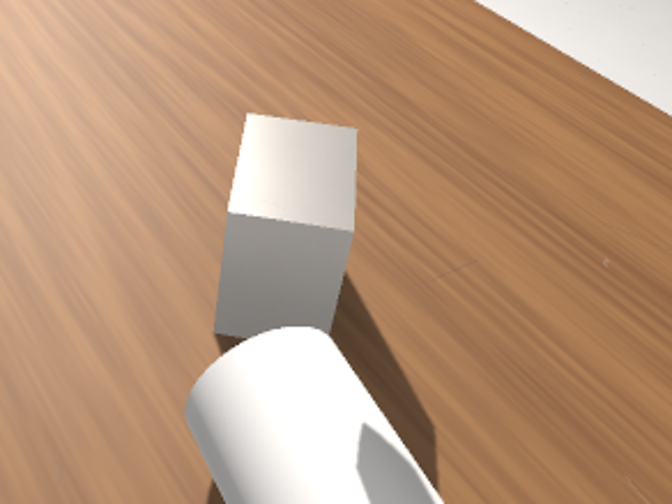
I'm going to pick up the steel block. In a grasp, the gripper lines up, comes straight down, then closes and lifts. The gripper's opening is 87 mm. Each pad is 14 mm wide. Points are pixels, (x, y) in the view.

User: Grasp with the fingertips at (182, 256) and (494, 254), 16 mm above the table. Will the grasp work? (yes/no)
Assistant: yes
